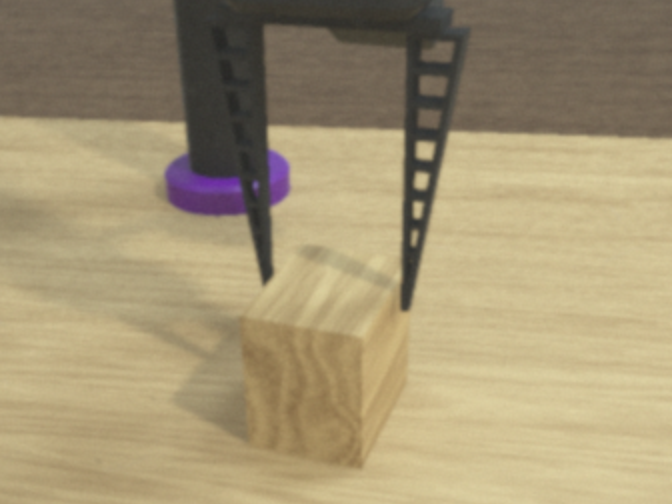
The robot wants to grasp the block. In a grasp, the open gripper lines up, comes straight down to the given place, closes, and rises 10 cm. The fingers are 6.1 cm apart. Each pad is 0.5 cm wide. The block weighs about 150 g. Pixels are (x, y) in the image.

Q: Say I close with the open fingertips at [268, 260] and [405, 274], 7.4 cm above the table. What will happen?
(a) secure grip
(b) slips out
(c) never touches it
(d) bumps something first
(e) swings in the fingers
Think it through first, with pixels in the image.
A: Way in: clear.
Between the pads: nothing. They close 0.7 cm short of it.
Answer: c
